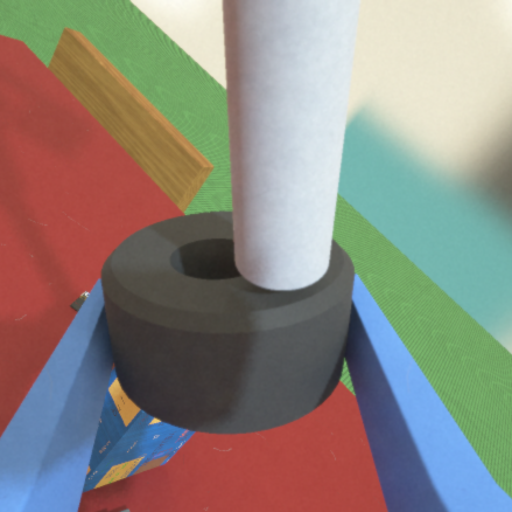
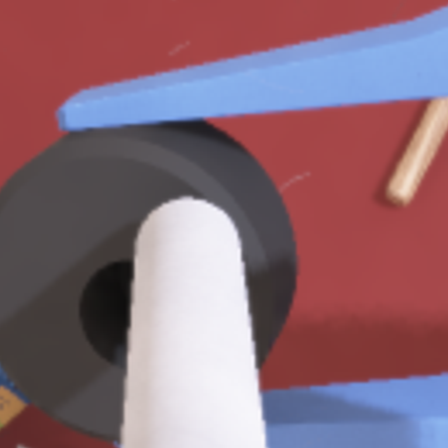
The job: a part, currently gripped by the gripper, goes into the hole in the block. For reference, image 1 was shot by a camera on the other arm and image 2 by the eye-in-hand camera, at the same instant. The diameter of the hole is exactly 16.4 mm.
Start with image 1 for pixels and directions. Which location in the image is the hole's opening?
[216, 257]
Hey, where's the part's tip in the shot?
[281, 257]
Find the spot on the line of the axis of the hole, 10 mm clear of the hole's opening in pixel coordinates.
[214, 202]
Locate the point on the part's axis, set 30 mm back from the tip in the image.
[288, 46]
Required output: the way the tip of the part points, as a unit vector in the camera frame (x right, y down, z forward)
[0.05, 0.74, 0.68]
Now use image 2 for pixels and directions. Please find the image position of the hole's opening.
[134, 317]
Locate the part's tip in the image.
[188, 251]
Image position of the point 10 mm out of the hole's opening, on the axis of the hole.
[115, 340]
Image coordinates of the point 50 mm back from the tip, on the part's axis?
[192, 394]
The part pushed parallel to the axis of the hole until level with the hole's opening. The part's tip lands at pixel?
[196, 241]
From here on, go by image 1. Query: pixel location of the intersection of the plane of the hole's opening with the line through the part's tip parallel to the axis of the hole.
[280, 286]
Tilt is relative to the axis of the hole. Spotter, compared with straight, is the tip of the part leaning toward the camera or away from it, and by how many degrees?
Away from the camera, 14°
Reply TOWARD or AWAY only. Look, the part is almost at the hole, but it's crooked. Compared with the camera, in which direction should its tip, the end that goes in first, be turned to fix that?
TOWARD
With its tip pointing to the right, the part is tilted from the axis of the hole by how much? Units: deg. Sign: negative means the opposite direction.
+1
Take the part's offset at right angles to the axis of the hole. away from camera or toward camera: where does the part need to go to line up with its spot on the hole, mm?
away from camera, 10.1 mm
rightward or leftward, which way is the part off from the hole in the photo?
rightward
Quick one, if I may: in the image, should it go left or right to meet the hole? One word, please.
left
